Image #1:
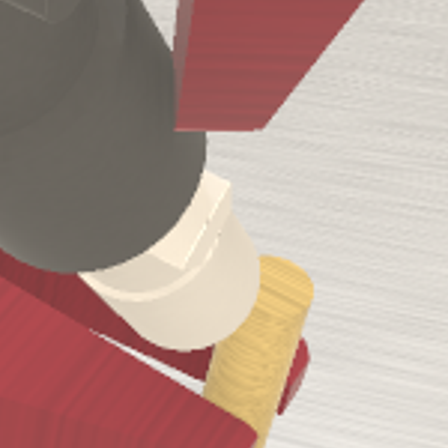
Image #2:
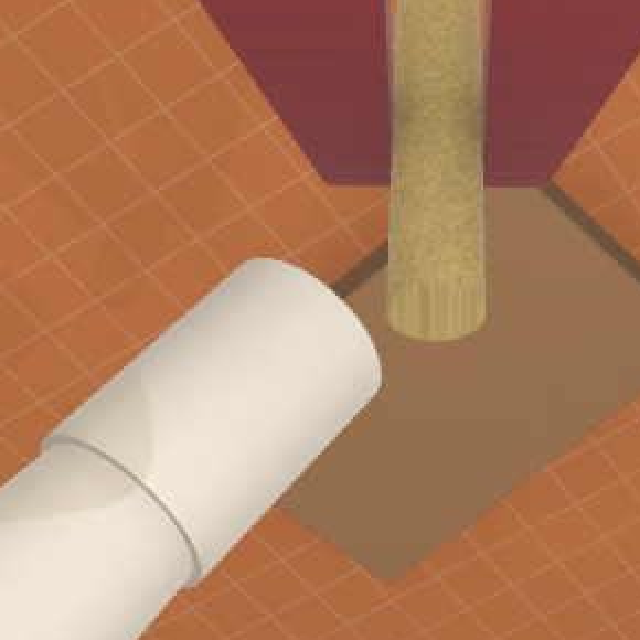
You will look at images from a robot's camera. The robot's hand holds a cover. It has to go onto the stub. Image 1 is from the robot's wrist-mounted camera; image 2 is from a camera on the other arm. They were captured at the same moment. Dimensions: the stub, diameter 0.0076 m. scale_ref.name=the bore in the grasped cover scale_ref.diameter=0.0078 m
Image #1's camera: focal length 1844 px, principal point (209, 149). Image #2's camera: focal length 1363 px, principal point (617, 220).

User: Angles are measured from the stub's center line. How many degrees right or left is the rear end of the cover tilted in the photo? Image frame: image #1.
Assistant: 14° left.

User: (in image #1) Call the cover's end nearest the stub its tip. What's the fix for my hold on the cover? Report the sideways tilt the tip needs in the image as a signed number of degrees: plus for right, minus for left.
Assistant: -14°

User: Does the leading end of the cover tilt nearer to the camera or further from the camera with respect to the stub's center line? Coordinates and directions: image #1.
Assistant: Further

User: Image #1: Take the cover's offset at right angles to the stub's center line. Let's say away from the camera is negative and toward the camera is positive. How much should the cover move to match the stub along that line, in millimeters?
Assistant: -7 mm

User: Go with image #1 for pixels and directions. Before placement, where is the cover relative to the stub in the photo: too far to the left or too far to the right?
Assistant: It's too far to the left.

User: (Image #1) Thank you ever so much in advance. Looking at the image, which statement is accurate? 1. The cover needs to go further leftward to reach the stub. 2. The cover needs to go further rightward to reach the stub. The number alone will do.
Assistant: 2
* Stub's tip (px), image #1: (274, 285)
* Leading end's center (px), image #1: (188, 278)
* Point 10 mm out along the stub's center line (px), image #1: (296, 209)
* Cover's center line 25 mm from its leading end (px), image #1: (120, 195)
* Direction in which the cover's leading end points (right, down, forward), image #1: [0.20, 0.32, 0.93]
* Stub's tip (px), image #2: (436, 313)
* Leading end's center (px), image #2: (309, 329)
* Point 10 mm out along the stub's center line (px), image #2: (435, 428)
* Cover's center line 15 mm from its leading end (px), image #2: (157, 477)
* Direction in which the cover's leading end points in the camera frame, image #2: [0.50, -0.58, 0.65]
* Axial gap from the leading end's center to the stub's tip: 5 mm
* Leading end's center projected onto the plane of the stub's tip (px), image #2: (313, 272)
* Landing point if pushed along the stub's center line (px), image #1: (178, 316)

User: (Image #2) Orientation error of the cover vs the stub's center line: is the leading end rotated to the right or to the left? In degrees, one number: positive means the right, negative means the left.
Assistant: +36
